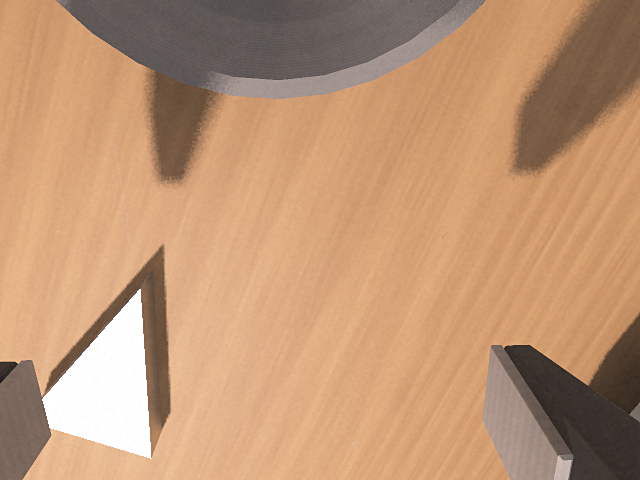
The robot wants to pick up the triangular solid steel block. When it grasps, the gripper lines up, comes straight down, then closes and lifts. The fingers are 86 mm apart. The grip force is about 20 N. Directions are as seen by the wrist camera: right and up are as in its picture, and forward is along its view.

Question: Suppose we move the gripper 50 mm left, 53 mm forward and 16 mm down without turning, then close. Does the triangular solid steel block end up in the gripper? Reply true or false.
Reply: true

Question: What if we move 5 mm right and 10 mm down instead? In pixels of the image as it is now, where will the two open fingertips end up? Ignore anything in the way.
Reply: [68, 448] and [510, 433]

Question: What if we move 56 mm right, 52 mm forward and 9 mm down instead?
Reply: [329, 373] and [618, 364]
